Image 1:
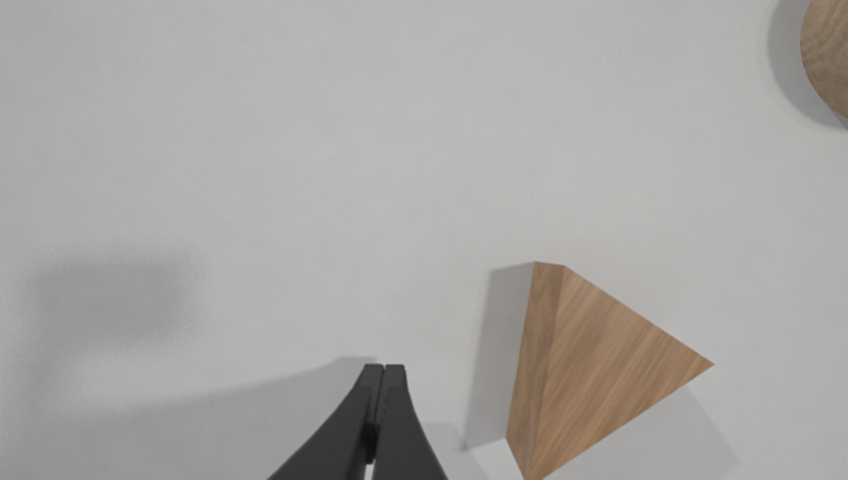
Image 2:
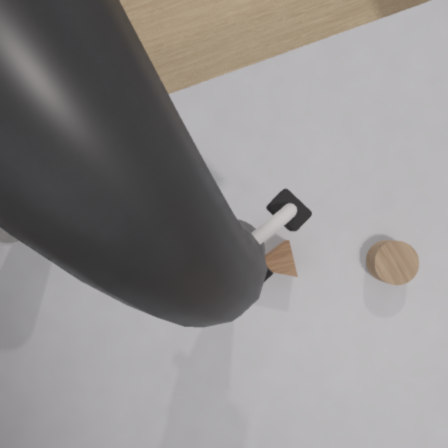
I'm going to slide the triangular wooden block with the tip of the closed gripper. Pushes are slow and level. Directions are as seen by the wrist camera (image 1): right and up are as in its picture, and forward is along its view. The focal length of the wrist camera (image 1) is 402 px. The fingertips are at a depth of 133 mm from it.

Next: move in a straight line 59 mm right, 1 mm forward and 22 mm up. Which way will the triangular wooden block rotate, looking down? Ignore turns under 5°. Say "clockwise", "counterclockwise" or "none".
clockwise

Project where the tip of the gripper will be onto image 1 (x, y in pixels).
[563, 312]

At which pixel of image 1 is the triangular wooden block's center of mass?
[581, 357]
